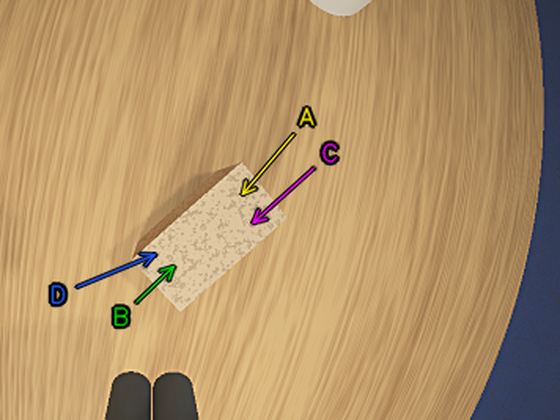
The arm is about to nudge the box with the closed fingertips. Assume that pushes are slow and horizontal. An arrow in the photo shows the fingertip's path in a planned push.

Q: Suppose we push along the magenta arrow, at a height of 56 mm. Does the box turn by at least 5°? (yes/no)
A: yes
